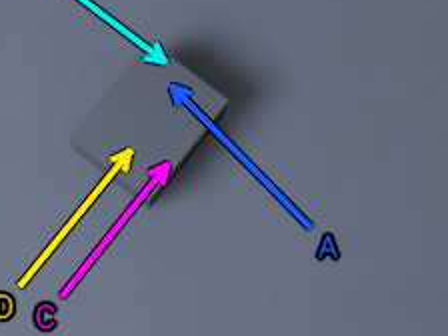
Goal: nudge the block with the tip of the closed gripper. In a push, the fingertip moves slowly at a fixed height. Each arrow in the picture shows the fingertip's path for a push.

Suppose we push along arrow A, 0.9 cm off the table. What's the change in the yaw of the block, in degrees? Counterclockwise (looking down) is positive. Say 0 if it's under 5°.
62
